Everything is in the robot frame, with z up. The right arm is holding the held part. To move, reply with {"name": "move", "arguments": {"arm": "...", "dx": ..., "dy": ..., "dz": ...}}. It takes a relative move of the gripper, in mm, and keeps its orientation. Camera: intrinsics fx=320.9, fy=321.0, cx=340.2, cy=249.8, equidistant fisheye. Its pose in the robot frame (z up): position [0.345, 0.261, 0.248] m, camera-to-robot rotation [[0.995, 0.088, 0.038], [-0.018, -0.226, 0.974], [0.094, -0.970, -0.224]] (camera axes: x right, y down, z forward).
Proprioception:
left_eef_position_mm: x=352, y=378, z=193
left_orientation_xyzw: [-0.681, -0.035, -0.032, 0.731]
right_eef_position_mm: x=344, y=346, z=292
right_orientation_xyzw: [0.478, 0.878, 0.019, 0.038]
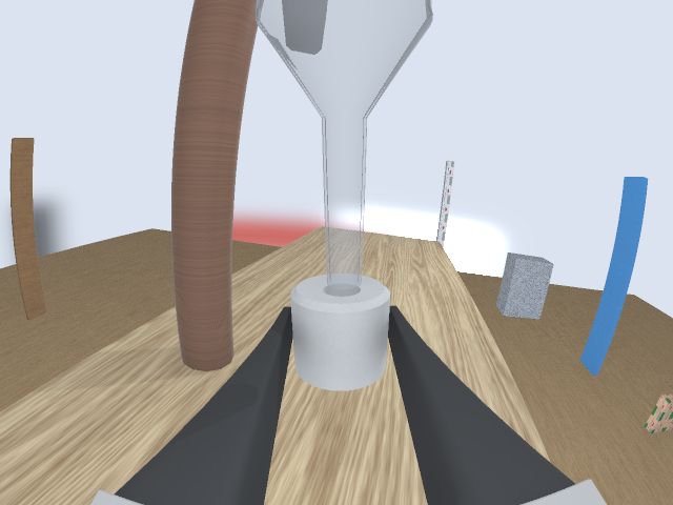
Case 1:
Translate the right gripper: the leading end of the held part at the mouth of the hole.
{"name": "move", "arguments": {"arm": "right", "dx": 1, "dy": 27, "dz": -12}}
